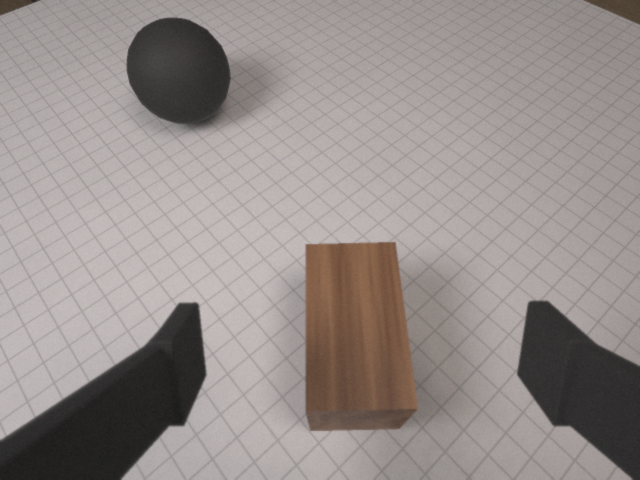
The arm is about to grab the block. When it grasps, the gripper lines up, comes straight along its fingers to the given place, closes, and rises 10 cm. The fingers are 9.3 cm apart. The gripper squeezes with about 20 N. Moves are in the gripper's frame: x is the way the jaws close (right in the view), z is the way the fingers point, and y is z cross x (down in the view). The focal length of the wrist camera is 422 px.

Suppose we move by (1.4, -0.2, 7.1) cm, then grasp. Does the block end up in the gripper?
Yes.
